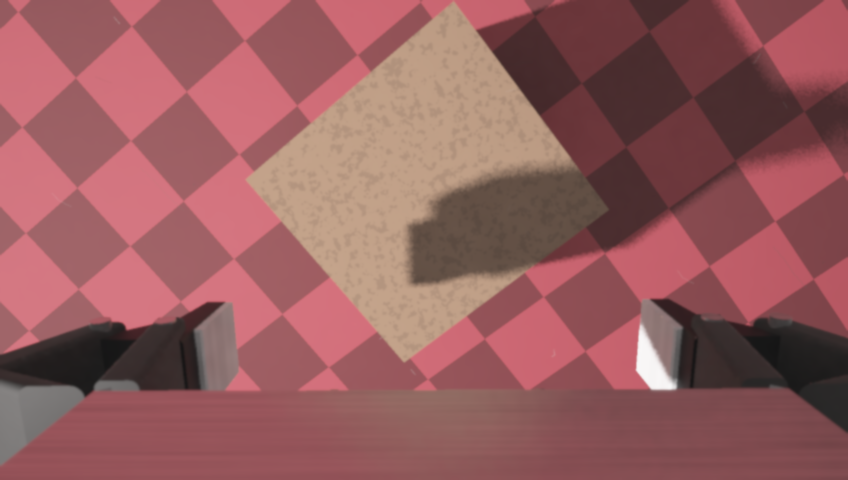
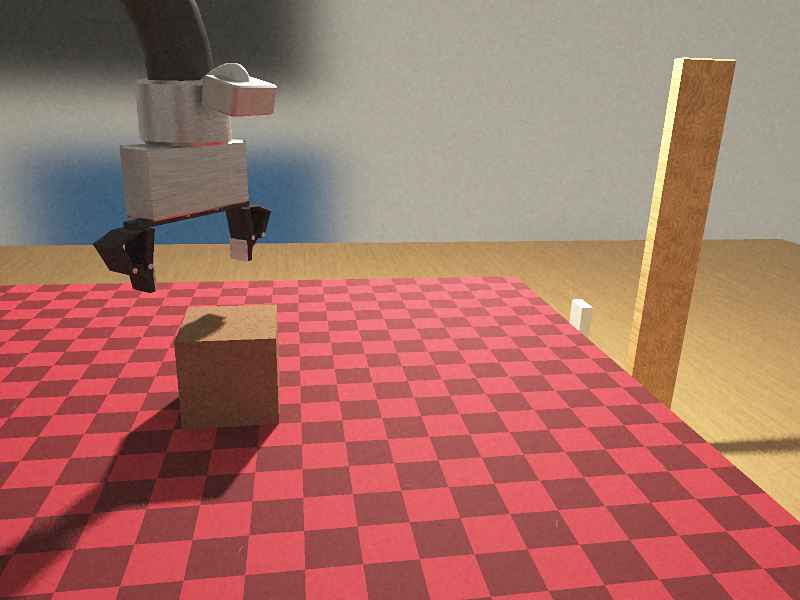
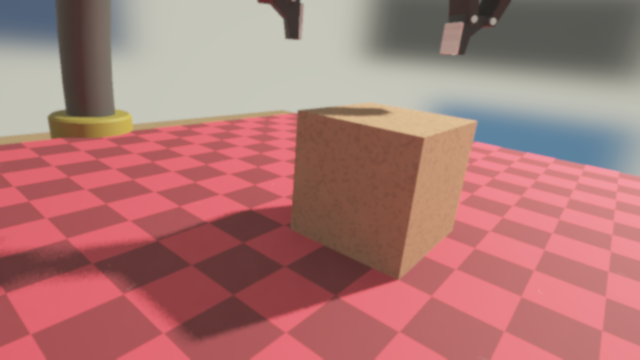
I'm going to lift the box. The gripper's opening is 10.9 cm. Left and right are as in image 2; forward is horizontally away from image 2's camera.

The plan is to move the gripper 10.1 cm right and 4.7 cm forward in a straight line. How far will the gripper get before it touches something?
All the way
